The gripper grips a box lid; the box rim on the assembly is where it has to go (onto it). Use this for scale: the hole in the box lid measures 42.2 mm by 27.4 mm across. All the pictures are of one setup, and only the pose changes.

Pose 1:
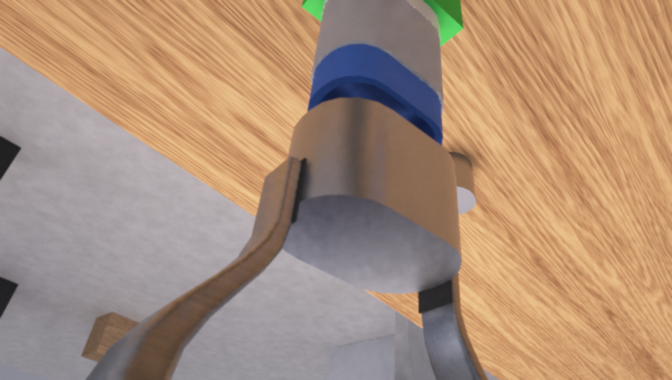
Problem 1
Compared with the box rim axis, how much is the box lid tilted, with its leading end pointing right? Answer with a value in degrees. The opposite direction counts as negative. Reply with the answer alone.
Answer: 0.0

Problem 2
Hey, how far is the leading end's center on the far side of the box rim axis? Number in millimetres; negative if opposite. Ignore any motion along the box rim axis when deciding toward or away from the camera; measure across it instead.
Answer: 0.0

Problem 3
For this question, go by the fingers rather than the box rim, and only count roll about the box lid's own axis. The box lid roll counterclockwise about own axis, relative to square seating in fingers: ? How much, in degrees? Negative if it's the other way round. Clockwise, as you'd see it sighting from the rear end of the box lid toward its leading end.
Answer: 0.0

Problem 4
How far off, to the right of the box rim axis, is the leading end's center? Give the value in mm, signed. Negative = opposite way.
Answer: 0.0
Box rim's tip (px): (376,128)

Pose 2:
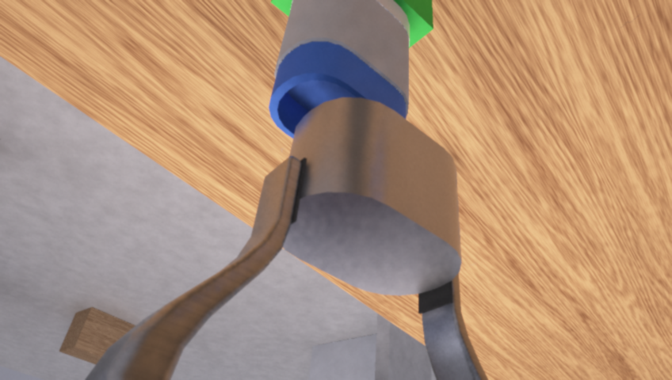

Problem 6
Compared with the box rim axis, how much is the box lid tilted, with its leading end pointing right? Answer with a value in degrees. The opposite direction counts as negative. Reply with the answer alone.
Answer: 1.0

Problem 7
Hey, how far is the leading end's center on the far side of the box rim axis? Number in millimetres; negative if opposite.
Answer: 1.4

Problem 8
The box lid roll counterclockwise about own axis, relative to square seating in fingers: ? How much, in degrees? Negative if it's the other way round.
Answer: 0.0

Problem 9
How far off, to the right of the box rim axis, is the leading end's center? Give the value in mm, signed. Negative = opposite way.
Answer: 11.0
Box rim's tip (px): (338,127)

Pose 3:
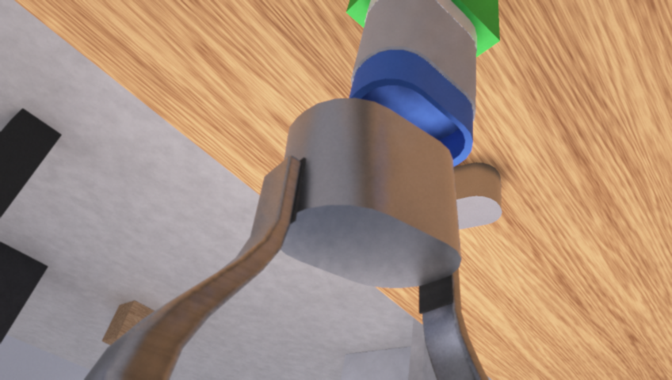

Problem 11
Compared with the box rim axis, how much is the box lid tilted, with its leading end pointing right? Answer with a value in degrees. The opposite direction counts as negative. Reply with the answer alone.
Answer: -6.9

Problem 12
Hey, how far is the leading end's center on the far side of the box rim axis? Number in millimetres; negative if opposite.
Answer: -7.3

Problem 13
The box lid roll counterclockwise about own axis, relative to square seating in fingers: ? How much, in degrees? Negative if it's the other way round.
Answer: 0.0

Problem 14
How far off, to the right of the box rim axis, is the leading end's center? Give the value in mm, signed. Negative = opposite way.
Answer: -9.6
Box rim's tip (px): (409,130)

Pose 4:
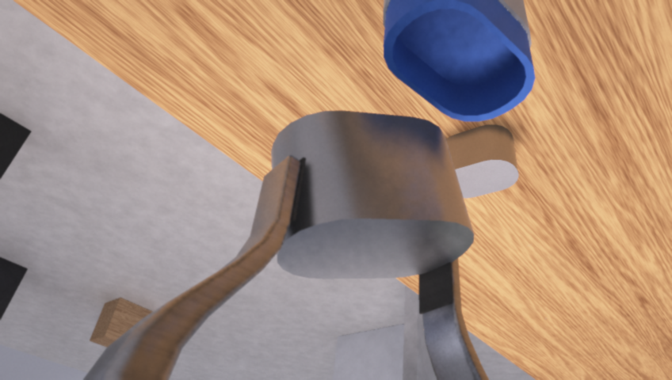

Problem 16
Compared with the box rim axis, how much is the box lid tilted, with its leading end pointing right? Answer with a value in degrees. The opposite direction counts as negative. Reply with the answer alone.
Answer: -12.4

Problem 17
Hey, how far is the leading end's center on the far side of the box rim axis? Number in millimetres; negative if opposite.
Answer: 16.5

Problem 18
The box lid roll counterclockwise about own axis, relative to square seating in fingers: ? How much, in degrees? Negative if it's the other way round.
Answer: 25.0

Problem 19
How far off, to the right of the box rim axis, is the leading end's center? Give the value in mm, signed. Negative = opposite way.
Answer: -24.9
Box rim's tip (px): (459,67)

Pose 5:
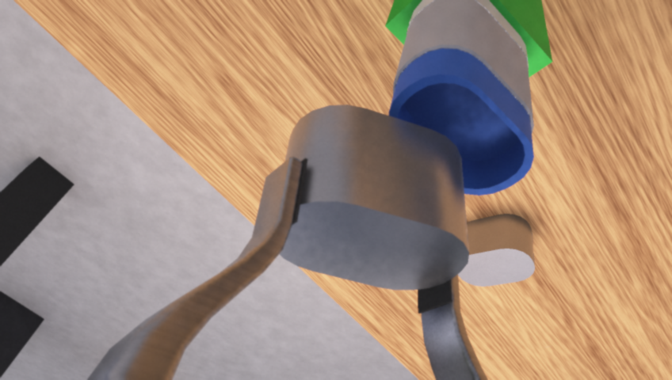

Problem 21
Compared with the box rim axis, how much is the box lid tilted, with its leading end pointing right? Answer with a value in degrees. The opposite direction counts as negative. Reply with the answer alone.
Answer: -7.7

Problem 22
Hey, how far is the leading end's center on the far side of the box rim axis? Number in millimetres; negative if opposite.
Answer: 6.6

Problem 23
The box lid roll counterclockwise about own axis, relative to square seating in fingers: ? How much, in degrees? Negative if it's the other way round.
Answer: 20.7

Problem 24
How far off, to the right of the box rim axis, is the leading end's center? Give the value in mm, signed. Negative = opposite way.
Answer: -21.5
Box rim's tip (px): (460,140)

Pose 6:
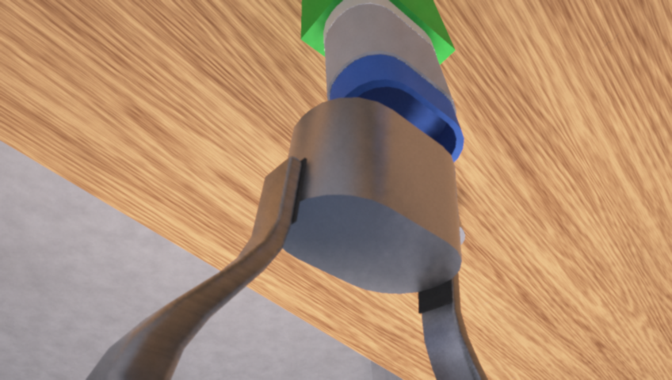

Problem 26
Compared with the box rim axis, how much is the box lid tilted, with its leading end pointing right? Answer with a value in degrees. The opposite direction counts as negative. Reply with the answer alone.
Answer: 9.2

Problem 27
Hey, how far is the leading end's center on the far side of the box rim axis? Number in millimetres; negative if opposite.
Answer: -2.1

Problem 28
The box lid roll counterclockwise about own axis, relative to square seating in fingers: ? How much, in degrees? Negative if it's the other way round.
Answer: 0.0

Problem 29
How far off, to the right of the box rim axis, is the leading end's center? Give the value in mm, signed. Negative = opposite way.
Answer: -7.8
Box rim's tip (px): (399,135)

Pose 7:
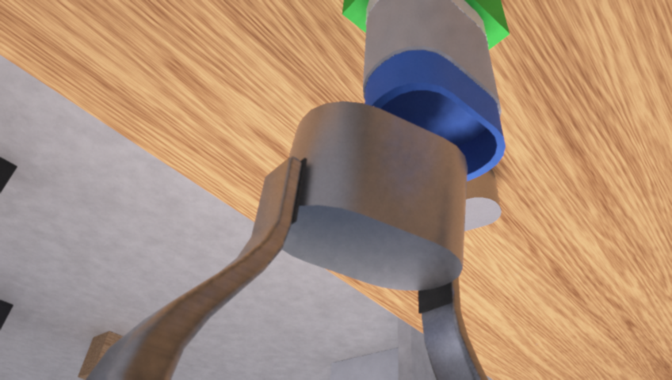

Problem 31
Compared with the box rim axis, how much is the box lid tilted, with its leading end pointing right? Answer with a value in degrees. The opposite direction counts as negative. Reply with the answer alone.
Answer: 7.1

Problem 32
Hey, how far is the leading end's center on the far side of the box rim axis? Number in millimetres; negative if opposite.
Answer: 0.2

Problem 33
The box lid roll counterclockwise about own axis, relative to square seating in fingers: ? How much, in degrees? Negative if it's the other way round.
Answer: 14.7

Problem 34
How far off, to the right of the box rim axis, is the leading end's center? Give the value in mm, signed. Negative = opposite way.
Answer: -14.6
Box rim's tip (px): (435,138)

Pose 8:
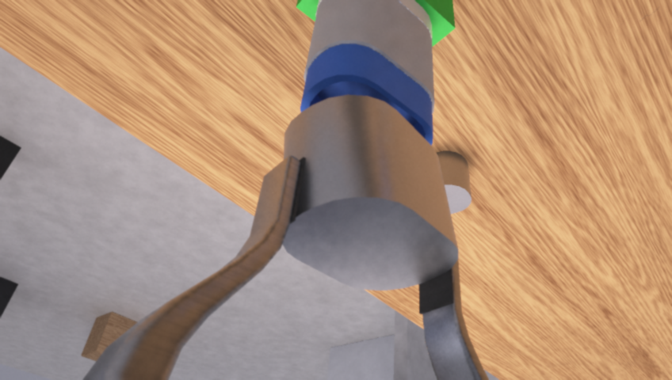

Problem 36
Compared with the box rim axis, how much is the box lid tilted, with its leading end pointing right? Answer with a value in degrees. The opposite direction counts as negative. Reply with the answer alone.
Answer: -7.9

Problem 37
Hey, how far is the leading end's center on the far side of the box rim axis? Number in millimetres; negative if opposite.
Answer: -2.5

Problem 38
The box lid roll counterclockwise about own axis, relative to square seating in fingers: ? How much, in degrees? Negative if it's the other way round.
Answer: -12.2

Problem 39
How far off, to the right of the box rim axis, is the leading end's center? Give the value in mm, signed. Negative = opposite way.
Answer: -0.4
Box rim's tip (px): (367,126)
